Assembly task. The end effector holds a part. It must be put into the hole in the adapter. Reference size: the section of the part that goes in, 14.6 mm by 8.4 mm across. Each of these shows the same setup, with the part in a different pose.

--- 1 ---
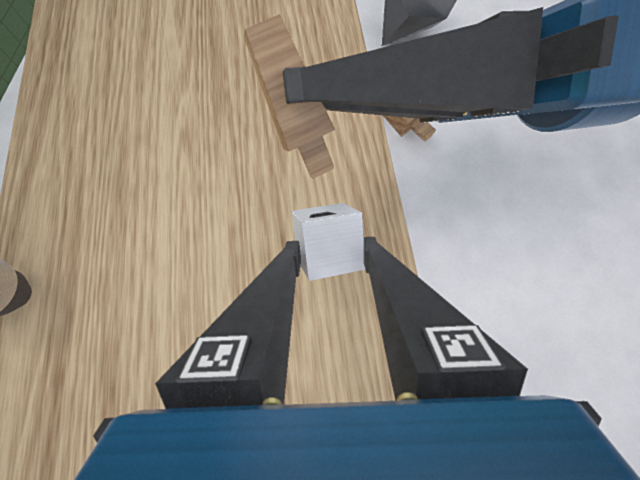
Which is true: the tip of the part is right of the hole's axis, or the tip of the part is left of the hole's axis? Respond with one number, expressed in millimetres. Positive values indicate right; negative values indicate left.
+2.4

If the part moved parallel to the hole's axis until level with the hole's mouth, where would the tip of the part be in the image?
(325, 213)

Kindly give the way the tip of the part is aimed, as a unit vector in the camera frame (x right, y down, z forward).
[0.38, 0.83, 0.40]

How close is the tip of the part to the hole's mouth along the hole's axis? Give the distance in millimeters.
23.4 mm

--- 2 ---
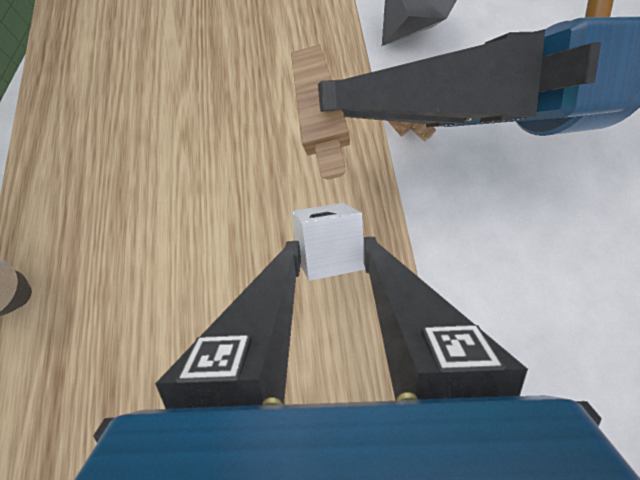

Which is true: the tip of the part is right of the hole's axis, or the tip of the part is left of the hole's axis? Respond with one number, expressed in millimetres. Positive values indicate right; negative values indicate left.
+9.2

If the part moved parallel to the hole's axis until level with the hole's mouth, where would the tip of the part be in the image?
(337, 211)

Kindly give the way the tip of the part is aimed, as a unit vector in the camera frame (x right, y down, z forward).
[0.21, 0.97, -0.09]

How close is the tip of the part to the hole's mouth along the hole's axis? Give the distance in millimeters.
20.6 mm

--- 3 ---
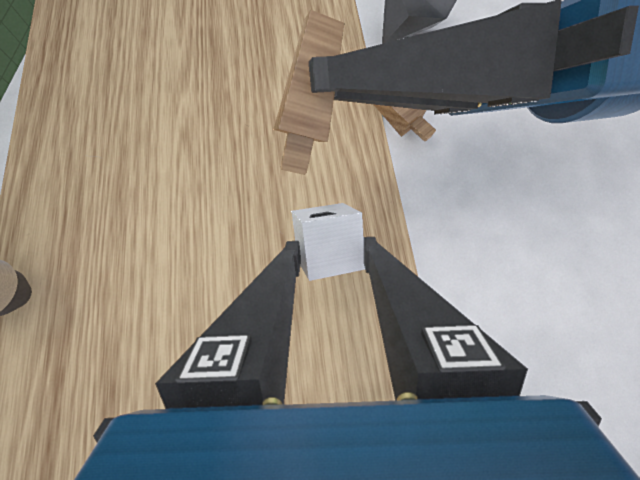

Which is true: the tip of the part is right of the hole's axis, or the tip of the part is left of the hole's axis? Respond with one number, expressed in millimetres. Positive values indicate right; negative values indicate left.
-13.7

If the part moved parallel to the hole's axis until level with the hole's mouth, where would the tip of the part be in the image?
(297, 217)

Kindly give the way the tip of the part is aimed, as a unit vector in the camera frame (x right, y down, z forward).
[-0.23, 0.94, 0.24]

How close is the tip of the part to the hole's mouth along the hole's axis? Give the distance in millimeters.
26.0 mm

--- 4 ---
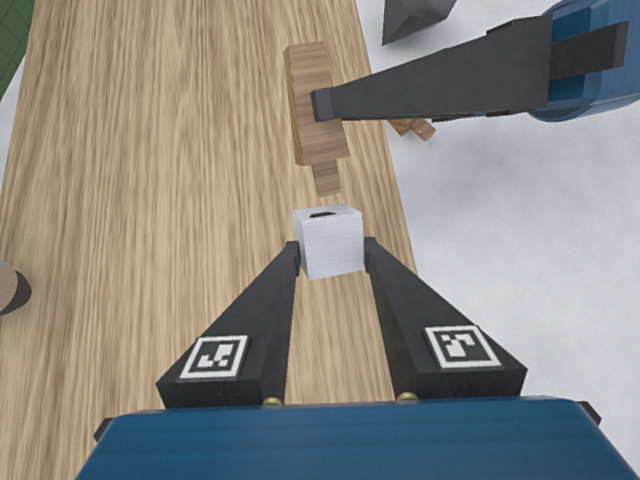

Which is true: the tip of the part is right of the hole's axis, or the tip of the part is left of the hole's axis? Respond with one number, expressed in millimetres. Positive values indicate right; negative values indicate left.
+4.7

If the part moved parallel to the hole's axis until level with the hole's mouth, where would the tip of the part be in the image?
(329, 213)

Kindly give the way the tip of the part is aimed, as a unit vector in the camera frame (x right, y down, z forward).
[0.18, 0.92, 0.34]

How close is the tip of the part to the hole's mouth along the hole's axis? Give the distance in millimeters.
11.2 mm

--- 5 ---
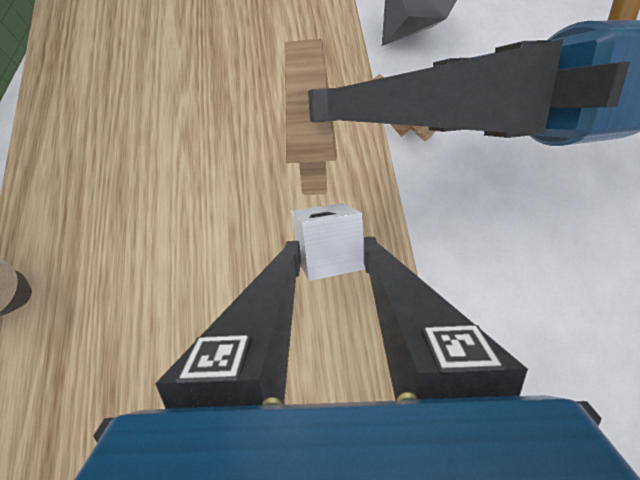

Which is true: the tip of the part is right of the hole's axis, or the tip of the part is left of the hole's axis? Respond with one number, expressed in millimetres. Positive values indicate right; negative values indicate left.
-2.3

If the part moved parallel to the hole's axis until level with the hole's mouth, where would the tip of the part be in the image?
(317, 213)

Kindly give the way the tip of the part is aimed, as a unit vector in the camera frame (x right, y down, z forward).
[0.06, 0.92, 0.39]

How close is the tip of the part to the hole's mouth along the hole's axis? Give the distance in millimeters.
12.3 mm

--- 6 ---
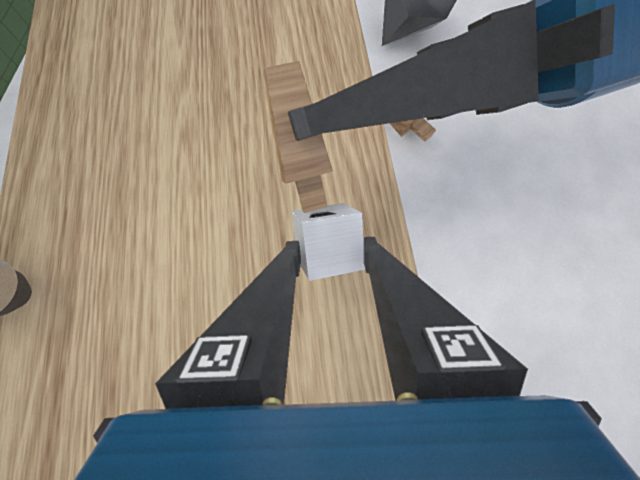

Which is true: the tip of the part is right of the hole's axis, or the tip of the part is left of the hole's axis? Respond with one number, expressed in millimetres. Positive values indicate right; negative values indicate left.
-3.9

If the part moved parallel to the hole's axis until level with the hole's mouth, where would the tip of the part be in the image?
(314, 215)

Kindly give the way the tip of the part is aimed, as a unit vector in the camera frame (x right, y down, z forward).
[0.22, 0.92, 0.32]

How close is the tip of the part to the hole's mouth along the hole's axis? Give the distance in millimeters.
3.7 mm

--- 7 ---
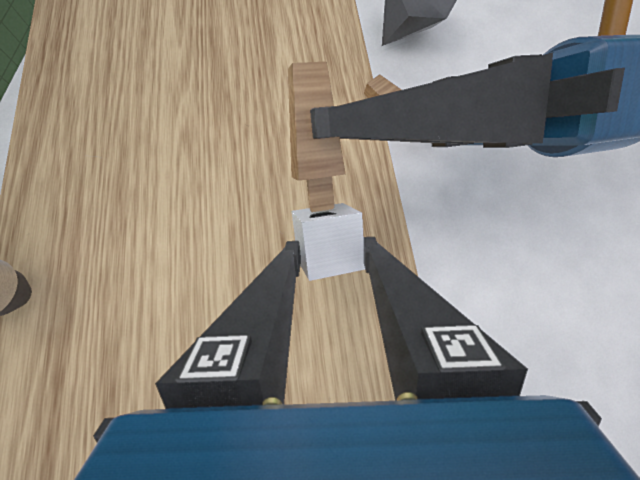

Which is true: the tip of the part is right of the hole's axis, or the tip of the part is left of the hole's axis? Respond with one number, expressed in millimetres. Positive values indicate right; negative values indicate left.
0.0

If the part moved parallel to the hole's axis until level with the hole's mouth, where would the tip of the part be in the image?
(321, 214)

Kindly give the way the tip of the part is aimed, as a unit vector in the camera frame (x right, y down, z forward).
[0.10, 0.95, 0.31]

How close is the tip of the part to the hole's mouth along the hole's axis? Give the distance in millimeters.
3.0 mm

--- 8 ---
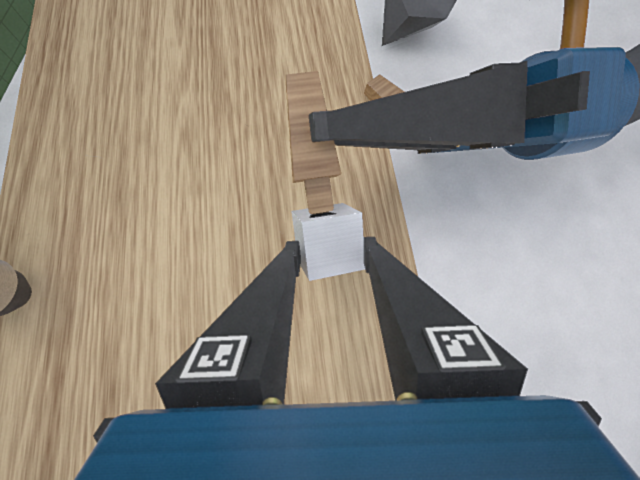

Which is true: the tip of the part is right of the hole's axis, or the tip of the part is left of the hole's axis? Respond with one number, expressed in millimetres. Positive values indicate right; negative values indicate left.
-0.2

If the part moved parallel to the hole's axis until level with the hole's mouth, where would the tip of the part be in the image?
(321, 214)

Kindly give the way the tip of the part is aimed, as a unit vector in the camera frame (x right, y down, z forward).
[0.15, 0.98, 0.13]

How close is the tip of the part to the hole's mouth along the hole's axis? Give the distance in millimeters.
1.4 mm
